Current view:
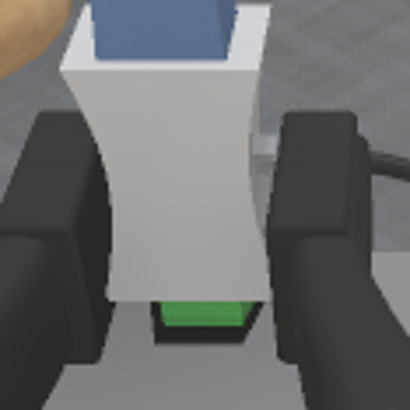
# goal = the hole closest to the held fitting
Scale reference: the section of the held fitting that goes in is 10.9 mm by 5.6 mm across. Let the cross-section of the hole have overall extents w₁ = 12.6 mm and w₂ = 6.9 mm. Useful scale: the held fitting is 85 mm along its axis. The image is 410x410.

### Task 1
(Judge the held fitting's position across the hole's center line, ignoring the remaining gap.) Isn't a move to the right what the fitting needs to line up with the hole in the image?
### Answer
No
